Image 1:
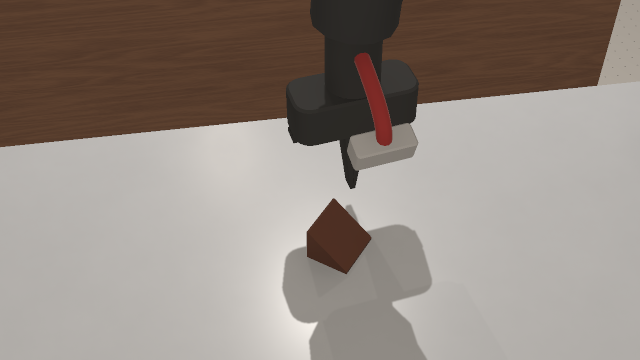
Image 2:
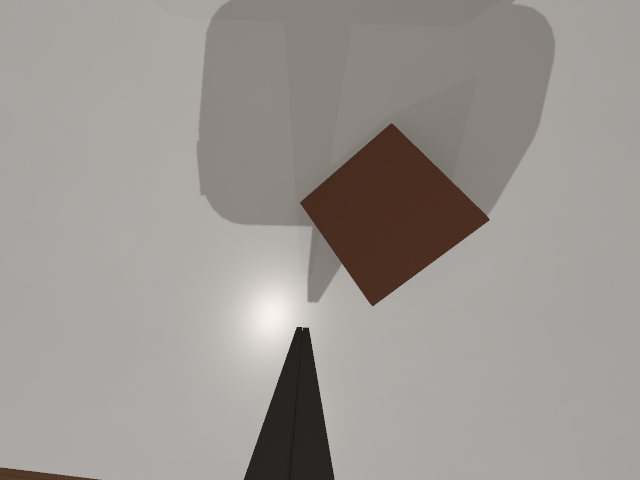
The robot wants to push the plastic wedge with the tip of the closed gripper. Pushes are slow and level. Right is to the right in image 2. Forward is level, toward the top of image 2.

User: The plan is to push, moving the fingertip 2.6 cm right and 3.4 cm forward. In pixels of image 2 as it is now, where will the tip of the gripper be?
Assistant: (364, 269)

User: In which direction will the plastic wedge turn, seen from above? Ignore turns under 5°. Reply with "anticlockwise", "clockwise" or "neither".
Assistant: neither
